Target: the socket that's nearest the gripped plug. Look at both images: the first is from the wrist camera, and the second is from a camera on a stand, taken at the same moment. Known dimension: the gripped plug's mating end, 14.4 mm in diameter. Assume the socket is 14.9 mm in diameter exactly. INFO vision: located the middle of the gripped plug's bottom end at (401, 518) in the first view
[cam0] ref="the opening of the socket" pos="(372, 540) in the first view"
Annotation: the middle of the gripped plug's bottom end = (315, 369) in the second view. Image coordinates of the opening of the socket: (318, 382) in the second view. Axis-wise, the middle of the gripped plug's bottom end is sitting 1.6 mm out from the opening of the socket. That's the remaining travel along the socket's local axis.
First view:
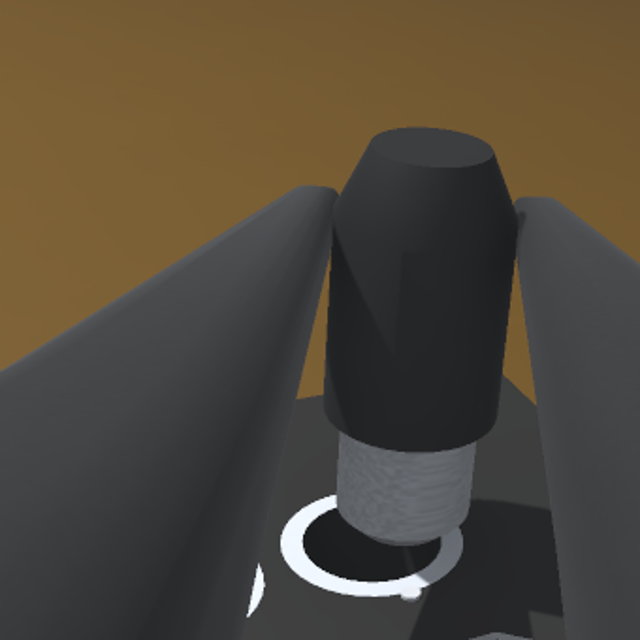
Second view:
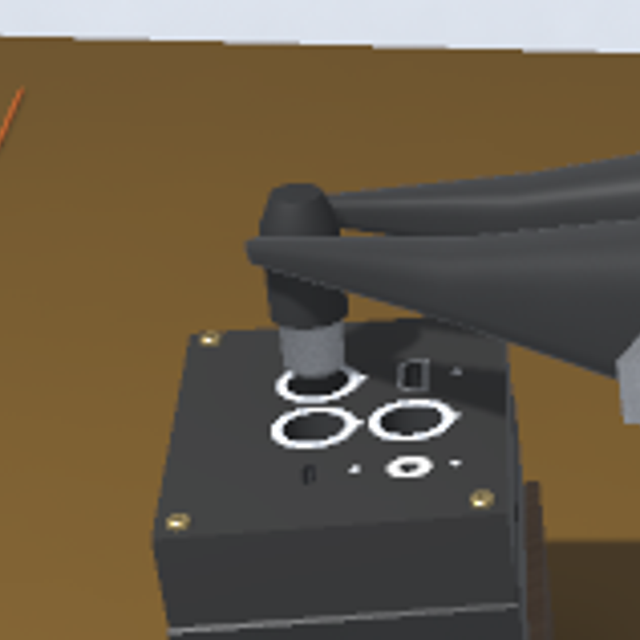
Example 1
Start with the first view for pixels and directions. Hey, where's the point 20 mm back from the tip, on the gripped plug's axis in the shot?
(415, 354)

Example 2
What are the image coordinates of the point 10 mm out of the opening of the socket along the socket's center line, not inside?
(375, 459)

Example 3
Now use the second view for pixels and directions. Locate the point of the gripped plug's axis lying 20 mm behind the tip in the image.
(306, 288)

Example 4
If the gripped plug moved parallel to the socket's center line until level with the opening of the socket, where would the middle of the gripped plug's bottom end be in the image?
(316, 375)

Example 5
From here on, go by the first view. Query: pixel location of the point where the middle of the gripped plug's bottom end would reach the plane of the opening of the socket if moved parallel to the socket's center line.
(400, 530)

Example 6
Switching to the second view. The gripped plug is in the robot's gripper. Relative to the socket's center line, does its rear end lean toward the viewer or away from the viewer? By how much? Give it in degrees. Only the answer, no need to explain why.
away, 1 deg

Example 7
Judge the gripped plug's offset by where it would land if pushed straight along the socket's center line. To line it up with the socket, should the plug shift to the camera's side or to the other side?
the camera's side

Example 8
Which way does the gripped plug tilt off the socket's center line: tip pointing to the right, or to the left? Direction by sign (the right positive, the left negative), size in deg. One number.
-2

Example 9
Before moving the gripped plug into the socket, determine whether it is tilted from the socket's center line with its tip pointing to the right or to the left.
left

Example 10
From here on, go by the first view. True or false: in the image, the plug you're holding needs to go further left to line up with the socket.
True

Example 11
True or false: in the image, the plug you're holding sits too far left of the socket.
False

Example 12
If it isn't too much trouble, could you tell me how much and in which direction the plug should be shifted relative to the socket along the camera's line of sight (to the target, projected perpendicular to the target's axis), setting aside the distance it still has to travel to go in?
2.0 mm toward the camera

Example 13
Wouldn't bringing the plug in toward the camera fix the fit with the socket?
Yes
